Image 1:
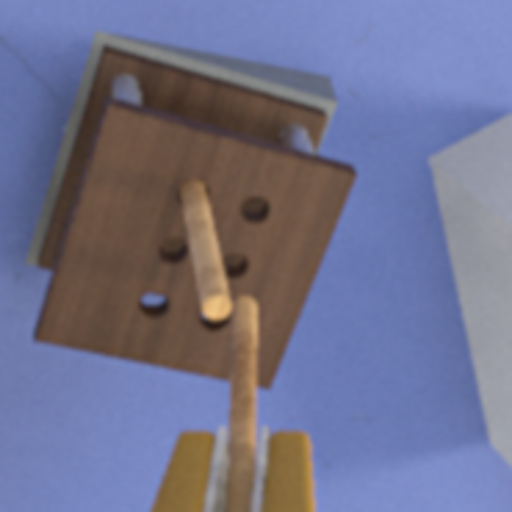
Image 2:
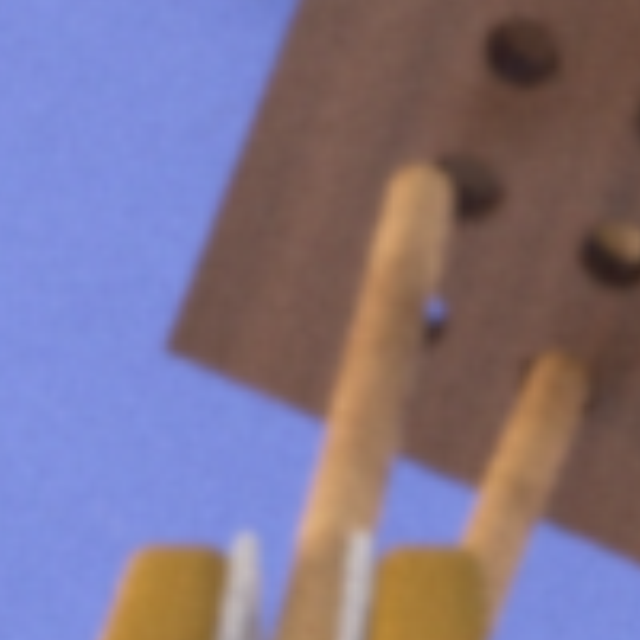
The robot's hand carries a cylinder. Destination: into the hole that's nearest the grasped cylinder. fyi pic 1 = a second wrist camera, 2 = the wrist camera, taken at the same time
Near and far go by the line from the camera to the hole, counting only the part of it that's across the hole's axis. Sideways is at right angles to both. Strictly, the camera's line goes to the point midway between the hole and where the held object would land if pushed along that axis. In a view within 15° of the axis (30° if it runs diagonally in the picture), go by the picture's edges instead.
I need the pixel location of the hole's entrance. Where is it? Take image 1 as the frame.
(234, 266)
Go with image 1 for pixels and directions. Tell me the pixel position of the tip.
(245, 305)
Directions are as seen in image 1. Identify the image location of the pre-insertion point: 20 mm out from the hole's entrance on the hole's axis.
(248, 323)
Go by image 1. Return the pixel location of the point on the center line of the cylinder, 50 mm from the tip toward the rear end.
(240, 491)
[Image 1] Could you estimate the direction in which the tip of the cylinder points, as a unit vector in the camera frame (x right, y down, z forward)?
[-0.07, -0.45, 0.89]
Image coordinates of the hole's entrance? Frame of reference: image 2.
(464, 190)
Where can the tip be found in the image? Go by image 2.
(423, 191)
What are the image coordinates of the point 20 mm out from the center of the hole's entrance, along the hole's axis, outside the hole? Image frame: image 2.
(386, 343)
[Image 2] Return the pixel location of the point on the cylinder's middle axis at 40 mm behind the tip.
(336, 545)
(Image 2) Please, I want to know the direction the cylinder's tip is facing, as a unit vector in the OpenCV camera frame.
[0.07, -0.42, 0.90]
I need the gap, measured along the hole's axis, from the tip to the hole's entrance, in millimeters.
7.4 mm
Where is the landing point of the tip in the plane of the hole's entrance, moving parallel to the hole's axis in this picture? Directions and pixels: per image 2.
(451, 138)
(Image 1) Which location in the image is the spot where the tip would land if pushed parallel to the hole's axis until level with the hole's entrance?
(239, 284)
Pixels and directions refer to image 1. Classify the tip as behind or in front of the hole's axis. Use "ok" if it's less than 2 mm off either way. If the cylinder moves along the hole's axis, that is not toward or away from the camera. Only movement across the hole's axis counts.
behind
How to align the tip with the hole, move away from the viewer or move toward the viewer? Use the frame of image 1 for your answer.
toward
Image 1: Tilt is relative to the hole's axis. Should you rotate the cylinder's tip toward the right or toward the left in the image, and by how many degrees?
Toward the left, 8°
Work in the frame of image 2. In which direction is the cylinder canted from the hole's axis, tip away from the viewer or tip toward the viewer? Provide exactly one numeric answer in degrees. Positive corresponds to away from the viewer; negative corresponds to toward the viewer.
4
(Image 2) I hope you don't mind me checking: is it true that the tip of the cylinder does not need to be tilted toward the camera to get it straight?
No
